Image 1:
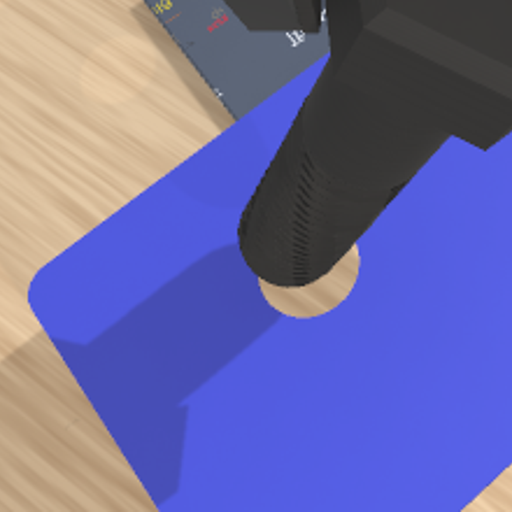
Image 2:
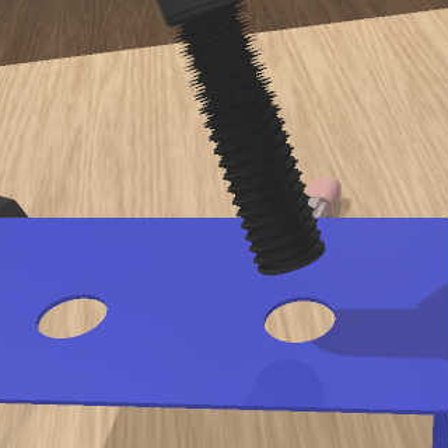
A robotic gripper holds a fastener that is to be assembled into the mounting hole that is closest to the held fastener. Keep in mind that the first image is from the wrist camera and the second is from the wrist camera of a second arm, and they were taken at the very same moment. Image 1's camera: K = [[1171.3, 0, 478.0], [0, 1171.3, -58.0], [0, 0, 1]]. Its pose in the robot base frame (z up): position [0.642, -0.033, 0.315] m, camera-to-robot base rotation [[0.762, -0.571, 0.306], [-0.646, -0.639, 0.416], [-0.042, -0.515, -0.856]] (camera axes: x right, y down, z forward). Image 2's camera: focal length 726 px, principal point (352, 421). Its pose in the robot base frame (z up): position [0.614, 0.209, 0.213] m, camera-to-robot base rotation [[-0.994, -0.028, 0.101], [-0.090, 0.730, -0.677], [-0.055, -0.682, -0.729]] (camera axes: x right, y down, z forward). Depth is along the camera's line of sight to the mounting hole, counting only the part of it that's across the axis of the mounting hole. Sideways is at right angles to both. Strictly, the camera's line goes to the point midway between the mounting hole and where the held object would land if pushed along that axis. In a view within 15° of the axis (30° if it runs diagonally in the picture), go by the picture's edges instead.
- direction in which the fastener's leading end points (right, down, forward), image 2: [0.28, 0.83, 0.49]
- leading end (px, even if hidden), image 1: (289, 236)
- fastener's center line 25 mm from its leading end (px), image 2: (260, 168)
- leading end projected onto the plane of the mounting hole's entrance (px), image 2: (300, 318)
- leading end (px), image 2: (292, 261)
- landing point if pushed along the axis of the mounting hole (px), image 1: (307, 265)
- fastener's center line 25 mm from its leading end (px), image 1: (317, 197)
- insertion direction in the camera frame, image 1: [0.04, 0.52, 0.86]
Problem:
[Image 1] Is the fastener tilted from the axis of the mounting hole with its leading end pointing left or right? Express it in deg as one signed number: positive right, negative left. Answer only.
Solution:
-16.4
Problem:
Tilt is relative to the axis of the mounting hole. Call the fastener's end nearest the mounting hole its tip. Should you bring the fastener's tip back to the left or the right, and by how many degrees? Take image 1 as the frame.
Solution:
The right, 16.4°
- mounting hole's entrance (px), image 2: (299, 319)
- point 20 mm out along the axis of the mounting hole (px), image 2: (291, 260)
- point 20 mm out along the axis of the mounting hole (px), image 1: (290, 235)
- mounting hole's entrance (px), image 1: (308, 265)
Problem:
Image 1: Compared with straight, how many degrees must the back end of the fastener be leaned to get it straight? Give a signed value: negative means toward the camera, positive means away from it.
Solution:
+13.3°
